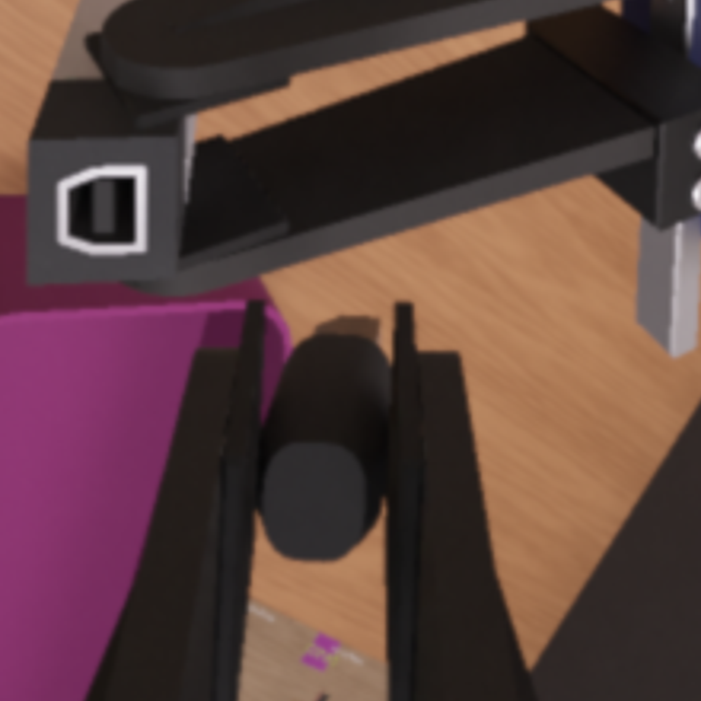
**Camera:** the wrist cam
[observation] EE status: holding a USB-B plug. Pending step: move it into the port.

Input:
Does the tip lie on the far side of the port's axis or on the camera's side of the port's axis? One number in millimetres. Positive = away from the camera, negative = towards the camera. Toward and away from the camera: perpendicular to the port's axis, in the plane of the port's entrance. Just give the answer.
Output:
+9.9

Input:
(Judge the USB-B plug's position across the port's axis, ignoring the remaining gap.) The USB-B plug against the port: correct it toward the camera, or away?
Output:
toward the camera

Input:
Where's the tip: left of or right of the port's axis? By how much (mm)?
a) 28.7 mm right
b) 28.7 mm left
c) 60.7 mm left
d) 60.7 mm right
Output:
a

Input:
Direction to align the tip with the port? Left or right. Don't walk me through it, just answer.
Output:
left

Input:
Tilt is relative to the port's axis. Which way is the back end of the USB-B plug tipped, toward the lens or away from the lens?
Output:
Toward the lens

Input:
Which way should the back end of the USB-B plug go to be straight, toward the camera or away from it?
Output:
Away from the camera, by 23°.

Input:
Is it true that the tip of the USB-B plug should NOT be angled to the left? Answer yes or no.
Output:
no

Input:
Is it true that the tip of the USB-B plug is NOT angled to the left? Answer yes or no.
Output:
yes
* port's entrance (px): [102, 210]
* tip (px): [346, 355]
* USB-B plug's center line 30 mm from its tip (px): [320, 472]
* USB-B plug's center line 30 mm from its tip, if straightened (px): [362, 622]
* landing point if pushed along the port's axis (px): [342, 293]
